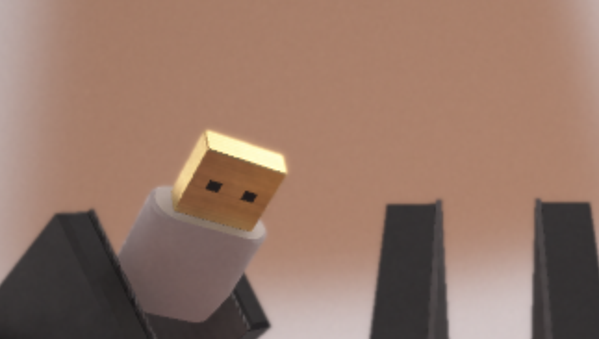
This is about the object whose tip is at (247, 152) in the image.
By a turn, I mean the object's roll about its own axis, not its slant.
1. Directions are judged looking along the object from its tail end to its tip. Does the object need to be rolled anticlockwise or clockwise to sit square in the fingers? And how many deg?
Clockwise, 27°
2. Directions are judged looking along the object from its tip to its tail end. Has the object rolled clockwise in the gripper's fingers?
Yes
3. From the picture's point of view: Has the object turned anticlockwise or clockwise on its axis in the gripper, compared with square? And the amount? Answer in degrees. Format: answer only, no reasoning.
Clockwise, 27°
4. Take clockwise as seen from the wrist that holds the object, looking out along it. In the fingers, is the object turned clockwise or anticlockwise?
Anticlockwise
